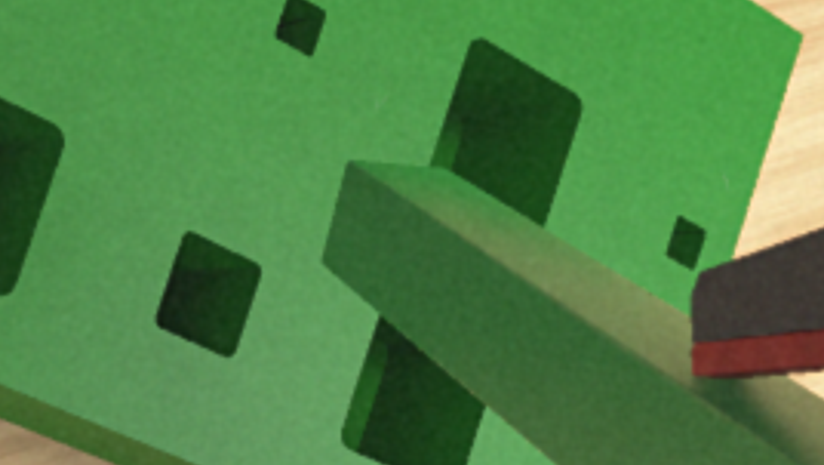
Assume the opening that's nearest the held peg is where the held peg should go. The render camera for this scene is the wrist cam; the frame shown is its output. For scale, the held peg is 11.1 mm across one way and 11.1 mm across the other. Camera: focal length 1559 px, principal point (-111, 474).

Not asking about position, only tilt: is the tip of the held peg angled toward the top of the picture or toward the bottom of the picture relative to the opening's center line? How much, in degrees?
Up, 20°

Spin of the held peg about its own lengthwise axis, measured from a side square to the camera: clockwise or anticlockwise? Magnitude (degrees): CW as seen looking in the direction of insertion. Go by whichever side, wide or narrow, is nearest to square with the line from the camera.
Anticlockwise, 27°

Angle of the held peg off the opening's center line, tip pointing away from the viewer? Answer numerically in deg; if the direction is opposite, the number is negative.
15

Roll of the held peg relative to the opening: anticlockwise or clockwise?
Anticlockwise

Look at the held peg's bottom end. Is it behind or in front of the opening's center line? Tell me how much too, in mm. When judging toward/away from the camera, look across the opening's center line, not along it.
In front, 2.6 mm

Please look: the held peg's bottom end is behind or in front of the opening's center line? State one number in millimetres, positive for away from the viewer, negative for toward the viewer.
-2.6

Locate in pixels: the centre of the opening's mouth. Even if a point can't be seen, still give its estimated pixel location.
(209, 295)

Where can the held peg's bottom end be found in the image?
(384, 217)

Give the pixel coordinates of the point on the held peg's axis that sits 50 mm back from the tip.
(667, 422)

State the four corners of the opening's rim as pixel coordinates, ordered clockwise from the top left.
(185, 227), (264, 266), (232, 361), (152, 324)

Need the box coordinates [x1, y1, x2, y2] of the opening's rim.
[152, 227, 264, 361]

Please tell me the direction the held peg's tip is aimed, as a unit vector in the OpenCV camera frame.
[-0.14, -0.45, 0.88]

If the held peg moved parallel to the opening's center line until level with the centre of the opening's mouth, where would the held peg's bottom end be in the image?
(188, 237)
